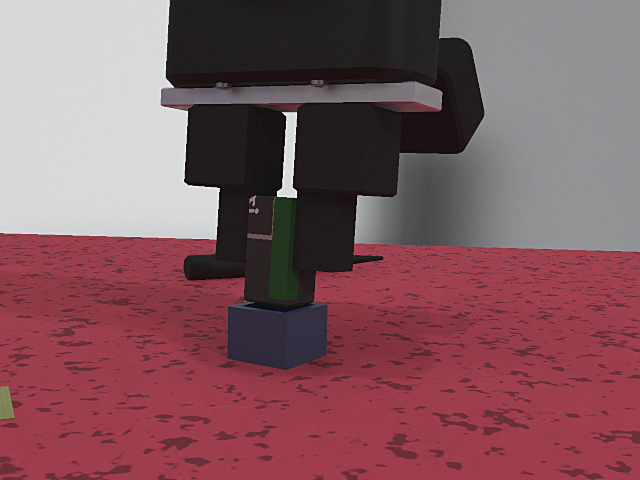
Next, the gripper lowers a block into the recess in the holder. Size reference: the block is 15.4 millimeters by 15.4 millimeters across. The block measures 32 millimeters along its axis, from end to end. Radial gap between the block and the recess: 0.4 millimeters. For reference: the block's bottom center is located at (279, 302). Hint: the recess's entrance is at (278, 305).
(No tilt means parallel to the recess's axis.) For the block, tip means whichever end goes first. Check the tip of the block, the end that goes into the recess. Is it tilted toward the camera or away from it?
Toward the camera
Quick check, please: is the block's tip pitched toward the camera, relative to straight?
Yes
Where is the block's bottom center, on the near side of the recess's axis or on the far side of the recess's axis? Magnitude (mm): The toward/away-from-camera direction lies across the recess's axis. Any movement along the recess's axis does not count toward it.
0.0 mm
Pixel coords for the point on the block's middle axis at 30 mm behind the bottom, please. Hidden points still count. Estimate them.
(285, 204)
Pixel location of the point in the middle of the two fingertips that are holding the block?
(282, 265)
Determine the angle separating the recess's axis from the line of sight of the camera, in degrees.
79 deg
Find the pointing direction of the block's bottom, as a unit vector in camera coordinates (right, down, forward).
[-0.06, 1.00, 0.04]
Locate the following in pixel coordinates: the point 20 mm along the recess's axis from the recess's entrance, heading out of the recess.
(279, 240)
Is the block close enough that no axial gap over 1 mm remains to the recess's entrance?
yes
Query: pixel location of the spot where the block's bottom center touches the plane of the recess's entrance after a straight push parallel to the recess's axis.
(279, 305)
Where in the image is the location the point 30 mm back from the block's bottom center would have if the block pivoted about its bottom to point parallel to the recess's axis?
(280, 204)
